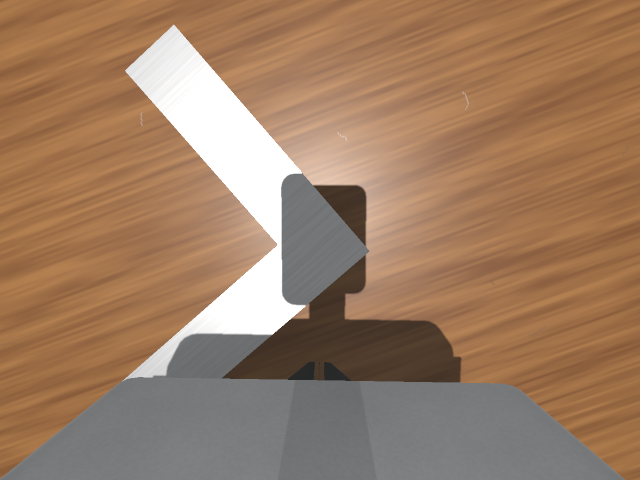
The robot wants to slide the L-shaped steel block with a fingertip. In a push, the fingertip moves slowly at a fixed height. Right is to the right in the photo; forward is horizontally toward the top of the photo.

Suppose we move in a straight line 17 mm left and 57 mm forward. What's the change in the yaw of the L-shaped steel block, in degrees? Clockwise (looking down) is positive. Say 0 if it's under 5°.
-17

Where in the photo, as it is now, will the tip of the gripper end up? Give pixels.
(280, 245)

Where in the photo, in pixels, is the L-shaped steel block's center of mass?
(226, 267)

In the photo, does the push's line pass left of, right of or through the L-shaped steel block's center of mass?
Right of it
